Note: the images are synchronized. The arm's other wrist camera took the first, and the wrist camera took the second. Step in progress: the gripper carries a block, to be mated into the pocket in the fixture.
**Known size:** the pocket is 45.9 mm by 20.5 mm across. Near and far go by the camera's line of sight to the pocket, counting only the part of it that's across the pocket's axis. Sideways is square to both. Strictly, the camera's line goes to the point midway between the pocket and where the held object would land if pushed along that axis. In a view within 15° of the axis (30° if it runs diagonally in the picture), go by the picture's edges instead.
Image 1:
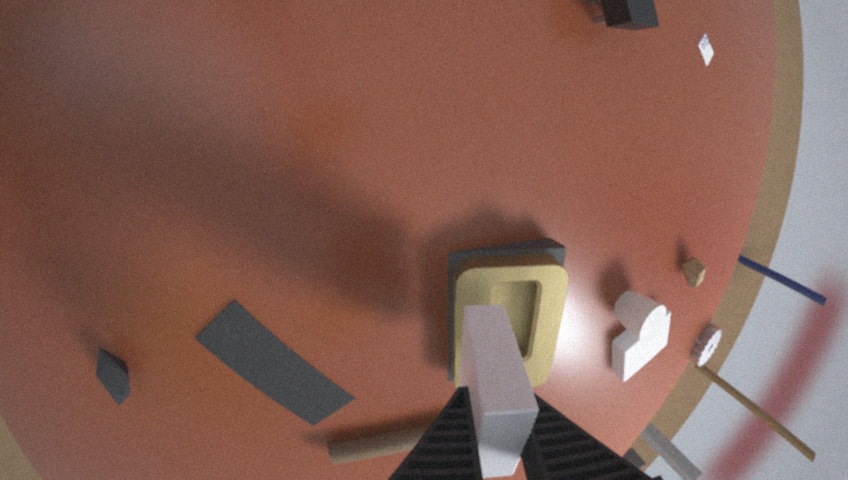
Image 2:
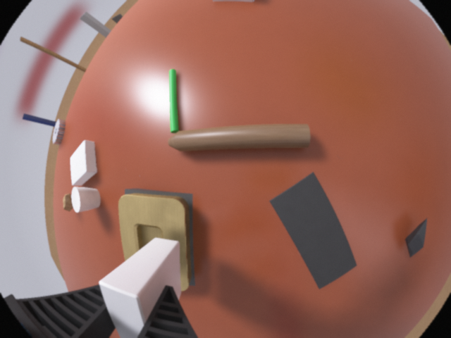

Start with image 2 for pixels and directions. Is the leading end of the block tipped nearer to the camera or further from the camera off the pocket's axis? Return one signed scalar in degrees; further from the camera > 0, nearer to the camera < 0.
+2.2
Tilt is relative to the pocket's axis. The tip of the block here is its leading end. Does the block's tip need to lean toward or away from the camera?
It needs to lean toward the camera.
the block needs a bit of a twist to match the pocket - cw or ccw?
ccw
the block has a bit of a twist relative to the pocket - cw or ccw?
cw
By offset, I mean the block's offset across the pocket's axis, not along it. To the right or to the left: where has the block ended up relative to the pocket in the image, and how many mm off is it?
To the right, 15.1 mm
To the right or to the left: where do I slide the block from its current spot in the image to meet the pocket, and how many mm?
To the left, 15.1 mm
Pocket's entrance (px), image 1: [513, 326]
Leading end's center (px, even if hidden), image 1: [480, 342]
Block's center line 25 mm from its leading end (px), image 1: [488, 383]
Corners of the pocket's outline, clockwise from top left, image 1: [496, 285], [539, 283], [527, 359], [489, 363]
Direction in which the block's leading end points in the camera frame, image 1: [0.01, -0.38, 0.92]
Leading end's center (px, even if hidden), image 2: [168, 267]
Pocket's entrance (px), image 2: [150, 255]
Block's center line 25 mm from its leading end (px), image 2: [154, 288]
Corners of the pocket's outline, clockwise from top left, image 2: [135, 225], [160, 229], [165, 281], [142, 276]
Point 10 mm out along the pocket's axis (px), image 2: [144, 261]
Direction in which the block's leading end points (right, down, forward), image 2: [-0.03, 0.09, 1.00]
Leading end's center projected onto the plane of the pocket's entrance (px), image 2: [172, 259]
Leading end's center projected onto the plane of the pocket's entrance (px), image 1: [476, 327]
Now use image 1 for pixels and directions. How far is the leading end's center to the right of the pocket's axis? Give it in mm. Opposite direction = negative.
-17.3
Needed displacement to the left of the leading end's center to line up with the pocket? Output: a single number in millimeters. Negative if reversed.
-17.3
